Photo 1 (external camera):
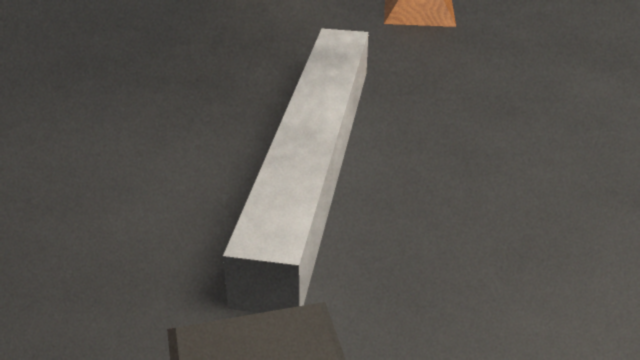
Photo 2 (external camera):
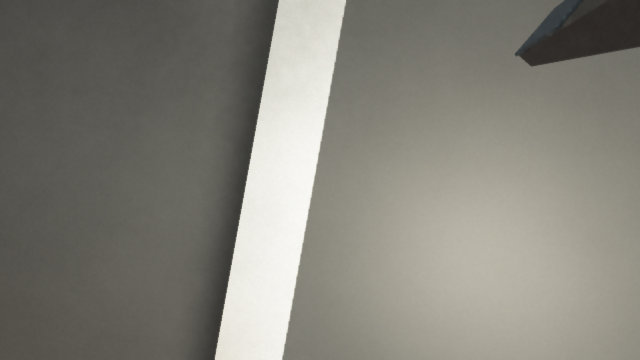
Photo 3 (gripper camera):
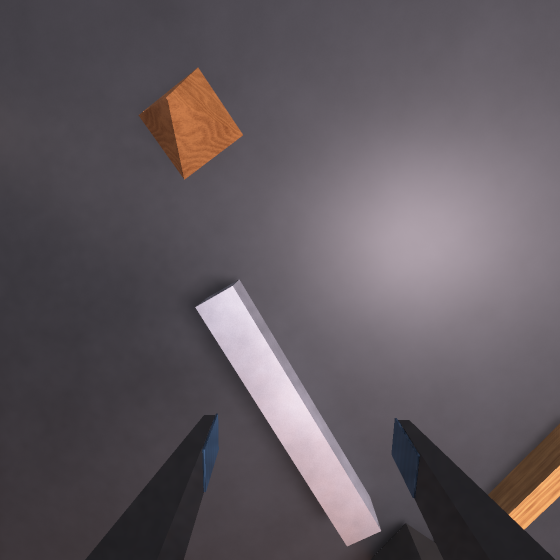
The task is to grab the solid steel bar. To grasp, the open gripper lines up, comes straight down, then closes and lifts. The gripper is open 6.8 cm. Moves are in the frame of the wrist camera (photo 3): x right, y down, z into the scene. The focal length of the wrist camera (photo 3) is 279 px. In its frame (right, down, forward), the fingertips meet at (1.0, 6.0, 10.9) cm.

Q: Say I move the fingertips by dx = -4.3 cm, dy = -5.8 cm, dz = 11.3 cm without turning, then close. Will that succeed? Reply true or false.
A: false
